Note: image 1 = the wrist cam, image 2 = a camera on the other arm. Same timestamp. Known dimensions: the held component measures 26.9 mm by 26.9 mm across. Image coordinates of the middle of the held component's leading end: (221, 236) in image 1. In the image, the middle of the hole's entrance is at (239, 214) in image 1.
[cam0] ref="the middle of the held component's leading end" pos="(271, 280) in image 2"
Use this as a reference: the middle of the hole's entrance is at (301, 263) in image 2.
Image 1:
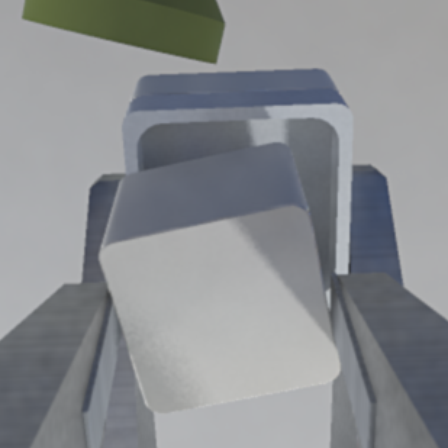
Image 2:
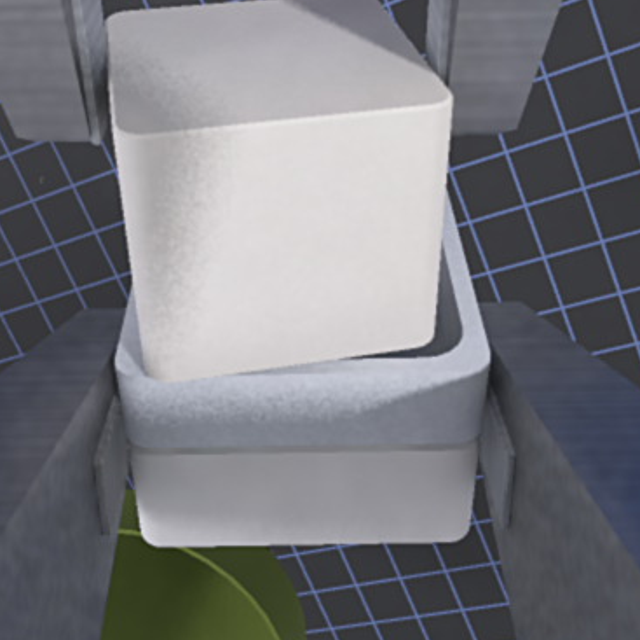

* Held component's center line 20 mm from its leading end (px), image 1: (223, 298)
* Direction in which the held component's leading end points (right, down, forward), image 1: [0.00, -0.40, 0.91]
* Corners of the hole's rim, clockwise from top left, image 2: (170, 190), (429, 186), (469, 357), (135, 362)
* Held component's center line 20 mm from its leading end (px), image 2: (264, 99)
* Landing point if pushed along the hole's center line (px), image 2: (271, 283)
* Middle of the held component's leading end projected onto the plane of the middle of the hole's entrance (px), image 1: (221, 235)
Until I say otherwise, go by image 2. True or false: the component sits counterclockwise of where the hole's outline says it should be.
True.
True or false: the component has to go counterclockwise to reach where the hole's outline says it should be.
False.
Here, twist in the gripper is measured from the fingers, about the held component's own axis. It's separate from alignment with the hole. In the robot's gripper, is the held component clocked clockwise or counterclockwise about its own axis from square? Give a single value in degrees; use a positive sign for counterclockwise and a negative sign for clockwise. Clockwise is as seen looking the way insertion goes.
11
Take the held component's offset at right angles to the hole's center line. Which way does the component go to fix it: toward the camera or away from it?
Away from the camera, 3.4 mm.
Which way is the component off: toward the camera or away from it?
Toward the camera, 3.4 mm.
